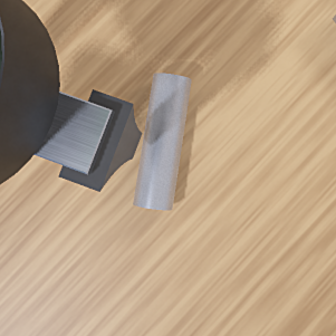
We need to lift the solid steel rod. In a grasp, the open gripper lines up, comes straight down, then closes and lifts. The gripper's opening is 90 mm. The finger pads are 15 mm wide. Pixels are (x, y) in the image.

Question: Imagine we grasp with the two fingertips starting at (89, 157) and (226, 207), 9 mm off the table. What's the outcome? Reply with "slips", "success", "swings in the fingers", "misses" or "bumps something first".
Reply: success
